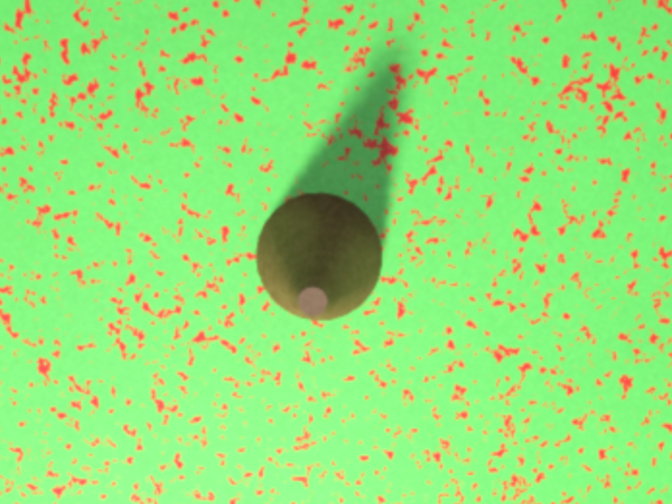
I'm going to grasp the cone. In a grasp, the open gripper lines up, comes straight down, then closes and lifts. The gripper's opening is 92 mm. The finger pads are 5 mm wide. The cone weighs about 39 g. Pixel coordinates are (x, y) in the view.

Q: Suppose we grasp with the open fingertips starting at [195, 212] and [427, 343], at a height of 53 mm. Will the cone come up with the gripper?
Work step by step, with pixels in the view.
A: Way in: clear.
The fingers overlap it by 22 mm from their tips.
Width at the pads: 21 mm
Once gripped, the pads press on it about 15° from head-on.
Weight: about 39 g
Center of mass: [317, 269], 2 mm horizontally from the middle of where it's gripped
The pads can hold that.
Answer: Yes
